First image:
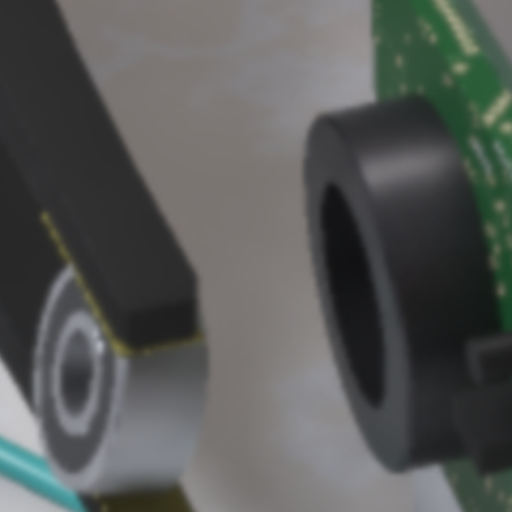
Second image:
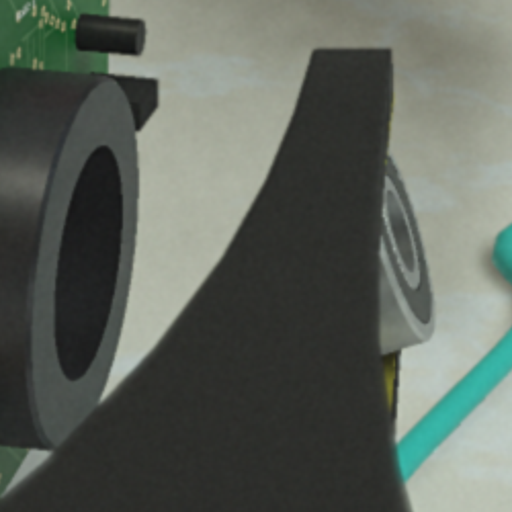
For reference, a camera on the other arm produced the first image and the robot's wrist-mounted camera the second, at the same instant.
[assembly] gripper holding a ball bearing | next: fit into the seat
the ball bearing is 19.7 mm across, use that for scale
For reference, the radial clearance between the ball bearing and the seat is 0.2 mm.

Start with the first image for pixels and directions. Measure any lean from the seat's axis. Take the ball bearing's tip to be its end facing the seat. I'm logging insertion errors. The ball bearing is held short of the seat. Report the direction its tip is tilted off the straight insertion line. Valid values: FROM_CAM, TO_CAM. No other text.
FROM_CAM
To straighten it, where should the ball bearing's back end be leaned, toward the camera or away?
It should be leaned away from the camera.
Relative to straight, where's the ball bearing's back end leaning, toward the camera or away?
It's leaning toward the camera.
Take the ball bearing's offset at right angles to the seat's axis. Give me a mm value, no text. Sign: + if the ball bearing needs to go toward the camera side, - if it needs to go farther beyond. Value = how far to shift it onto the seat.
-4.4
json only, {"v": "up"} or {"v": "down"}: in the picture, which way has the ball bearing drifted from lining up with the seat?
{"v": "down"}
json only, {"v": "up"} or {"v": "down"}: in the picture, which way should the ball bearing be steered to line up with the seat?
{"v": "up"}
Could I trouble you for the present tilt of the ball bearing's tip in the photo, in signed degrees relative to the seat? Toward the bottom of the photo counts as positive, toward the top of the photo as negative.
+15°
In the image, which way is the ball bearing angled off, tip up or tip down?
Tip down
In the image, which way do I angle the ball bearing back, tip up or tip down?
Tip up
